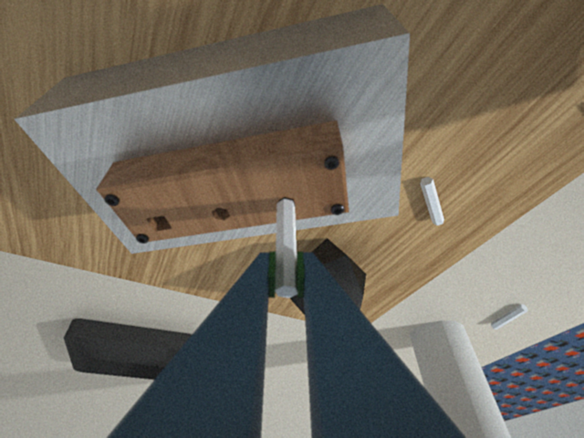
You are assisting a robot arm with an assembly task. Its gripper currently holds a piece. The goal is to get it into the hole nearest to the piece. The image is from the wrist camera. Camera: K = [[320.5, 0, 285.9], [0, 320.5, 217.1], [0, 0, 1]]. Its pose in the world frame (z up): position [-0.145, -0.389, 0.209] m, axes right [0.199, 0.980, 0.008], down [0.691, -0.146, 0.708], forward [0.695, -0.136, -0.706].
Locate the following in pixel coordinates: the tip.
(285, 205)

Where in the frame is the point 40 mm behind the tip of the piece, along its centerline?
(286, 279)

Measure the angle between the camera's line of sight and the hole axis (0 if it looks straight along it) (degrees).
43 degrees

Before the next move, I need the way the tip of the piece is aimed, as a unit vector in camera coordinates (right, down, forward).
[-0.01, -0.72, 0.70]

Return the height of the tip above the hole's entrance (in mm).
1.1 mm

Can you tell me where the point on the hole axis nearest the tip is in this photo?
(286, 205)

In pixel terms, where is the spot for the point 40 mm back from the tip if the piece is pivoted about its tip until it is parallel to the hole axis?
(286, 279)

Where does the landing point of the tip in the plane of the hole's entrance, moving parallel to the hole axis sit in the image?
(285, 203)

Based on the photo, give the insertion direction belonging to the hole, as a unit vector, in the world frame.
[0.00, 0.00, -1.00]

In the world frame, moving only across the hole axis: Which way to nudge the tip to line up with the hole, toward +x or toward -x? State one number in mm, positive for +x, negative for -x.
0.2

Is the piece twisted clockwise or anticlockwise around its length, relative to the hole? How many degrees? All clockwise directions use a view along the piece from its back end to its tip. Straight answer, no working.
Anticlockwise, 1 degree

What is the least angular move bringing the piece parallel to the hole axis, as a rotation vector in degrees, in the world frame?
[0, -1, 0]
